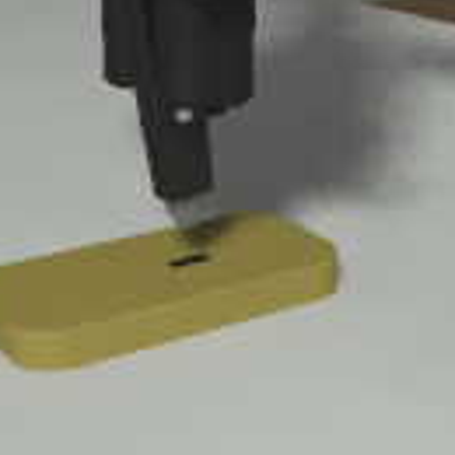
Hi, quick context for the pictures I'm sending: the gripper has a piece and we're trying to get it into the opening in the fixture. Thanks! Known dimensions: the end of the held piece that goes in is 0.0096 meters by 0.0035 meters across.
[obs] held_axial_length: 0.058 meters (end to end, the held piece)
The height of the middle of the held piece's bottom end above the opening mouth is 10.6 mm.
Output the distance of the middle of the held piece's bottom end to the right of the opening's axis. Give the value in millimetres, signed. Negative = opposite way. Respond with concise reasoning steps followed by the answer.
Tip at [189, 224], opening at [189, 260]
Gap along the axis ≈ 10.6 mm
Pushed straight in, it lands at [192, 267]
Its miss has a component of 2.6 px to the right
Scale that way ≈ 4.31 px/mm
Offset = 2.6 / 4.31 = 0.6 mm
So: 0.6

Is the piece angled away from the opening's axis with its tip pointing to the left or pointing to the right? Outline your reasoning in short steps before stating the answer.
Tip at [189, 224]
20 mm back along its center line: [176, 141]
If it were straight, that would be at [183, 139]
The difference has a component of 6.7 px to the left
At about 4.57 px/mm, that's 6.7 / 4.57 = 1.5 mm
Its back end leans asin(1.5 / 20) = 4° that way, so its tip points to the right
So: right

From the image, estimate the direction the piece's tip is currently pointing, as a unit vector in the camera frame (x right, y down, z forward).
[0.07, 0.87, 0.49]

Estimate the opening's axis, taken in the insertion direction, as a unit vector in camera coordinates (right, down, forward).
[0.00, 0.90, 0.44]

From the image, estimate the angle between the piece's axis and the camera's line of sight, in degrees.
67°

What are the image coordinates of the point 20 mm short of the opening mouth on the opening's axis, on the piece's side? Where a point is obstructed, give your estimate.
[183, 179]
